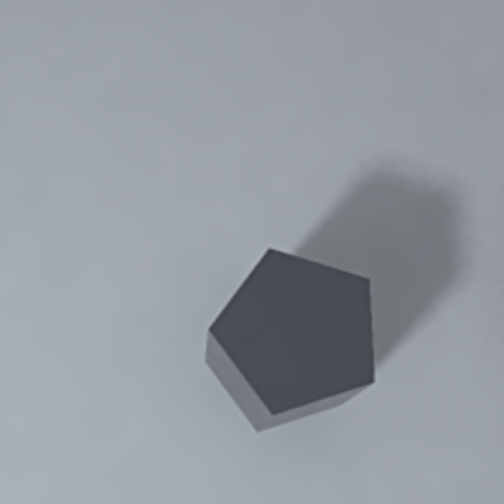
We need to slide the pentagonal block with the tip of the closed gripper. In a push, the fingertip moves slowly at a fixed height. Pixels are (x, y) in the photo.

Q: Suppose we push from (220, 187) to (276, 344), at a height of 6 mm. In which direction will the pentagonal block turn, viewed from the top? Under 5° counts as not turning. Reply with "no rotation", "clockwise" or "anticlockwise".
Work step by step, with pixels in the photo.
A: In the photo, it goes mostly down.
The center of mass is at (287, 347). Projected to the push's height, it's at (281, 358).
The push's line passes through the center of mass.
Pushing down, through the center of mass, slides it with almost no turn.
Answer: no rotation
